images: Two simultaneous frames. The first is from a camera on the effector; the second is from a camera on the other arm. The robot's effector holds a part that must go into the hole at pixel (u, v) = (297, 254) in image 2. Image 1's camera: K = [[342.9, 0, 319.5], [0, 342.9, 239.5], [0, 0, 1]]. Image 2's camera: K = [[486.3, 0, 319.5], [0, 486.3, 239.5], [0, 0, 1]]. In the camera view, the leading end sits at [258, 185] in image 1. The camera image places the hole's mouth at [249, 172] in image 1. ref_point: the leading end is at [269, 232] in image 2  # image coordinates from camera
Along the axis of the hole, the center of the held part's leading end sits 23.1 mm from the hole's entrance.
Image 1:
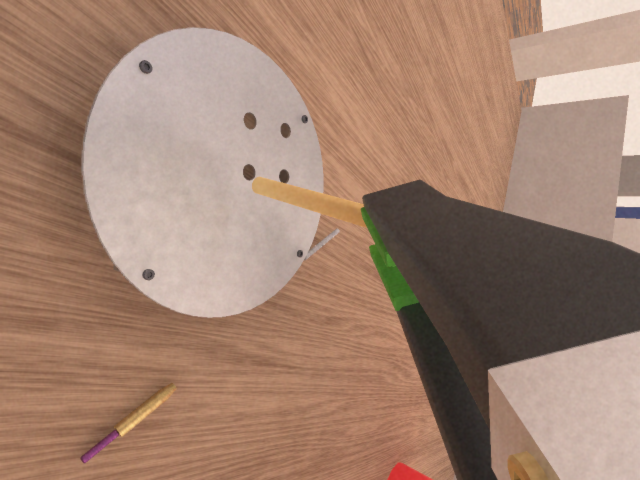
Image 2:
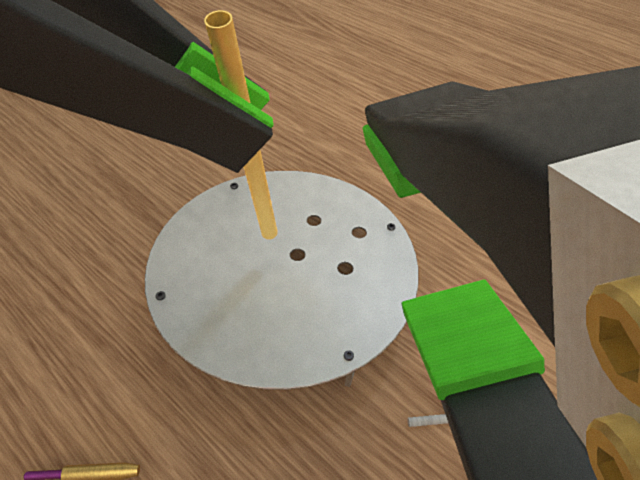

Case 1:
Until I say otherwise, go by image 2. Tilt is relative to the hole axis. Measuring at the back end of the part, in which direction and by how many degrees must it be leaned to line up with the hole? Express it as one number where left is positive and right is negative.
-4°
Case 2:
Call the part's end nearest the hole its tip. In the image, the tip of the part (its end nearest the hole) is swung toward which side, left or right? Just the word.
right
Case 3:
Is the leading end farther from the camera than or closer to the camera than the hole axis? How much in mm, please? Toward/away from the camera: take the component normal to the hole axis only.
Closer, 2.3 mm
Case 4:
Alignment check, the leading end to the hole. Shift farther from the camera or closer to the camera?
Farther
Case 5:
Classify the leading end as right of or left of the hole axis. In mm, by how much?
Left, 15.2 mm
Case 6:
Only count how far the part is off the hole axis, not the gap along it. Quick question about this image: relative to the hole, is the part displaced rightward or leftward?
It's displaced leftward.
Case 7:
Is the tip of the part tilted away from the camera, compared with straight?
Yes
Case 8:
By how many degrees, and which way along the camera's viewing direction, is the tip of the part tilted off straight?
10° away from the camera
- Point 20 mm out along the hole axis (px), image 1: [273, 171]
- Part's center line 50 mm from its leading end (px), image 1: [334, 207]
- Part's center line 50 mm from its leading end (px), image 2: [255, 175]
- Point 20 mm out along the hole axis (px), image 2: [297, 232]
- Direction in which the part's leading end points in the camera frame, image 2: [0.04, 0.51, 0.86]
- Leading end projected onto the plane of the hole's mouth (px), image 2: [271, 259]
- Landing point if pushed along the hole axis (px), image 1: [230, 185]
